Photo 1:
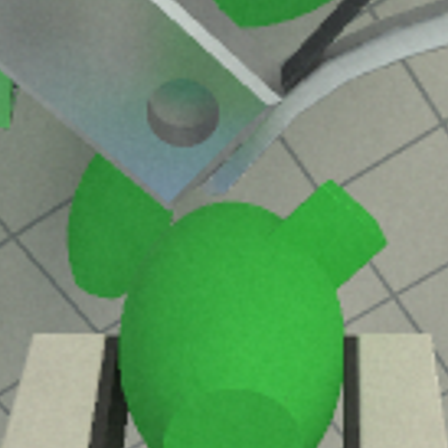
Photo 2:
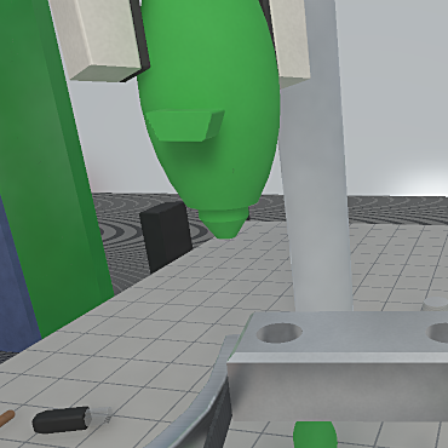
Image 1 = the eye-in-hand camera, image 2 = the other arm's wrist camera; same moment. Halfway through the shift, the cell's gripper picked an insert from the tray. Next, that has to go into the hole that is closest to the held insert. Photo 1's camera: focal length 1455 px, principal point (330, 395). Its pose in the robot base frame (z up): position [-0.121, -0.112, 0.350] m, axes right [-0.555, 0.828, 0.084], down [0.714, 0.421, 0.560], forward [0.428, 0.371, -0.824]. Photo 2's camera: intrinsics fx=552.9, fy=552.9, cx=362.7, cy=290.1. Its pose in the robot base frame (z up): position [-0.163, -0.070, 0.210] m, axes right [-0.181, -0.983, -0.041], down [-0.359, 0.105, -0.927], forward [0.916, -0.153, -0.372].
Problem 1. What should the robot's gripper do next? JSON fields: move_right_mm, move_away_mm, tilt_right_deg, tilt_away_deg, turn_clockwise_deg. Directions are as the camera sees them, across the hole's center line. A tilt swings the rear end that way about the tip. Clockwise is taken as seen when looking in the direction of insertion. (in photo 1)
{"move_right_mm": -7.1, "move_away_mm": -6.8, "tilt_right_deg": 0, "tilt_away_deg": 0, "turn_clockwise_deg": 0}
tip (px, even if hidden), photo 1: (231, 228)
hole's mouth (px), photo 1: (182, 113)
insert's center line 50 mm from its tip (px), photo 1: (233, 446)
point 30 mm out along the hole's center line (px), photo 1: (176, 205)
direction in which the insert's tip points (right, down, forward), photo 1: [-0.06, -0.54, 0.84]
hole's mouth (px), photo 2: (279, 332)
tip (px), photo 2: (226, 236)
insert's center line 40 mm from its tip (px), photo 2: (204, 25)
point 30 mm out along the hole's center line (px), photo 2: (269, 199)
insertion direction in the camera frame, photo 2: [0.01, 0.93, 0.37]
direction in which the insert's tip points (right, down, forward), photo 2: [0.01, 0.93, 0.37]
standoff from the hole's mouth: 22.2 mm
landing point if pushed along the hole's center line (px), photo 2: (236, 331)
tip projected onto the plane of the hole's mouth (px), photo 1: (231, 160)
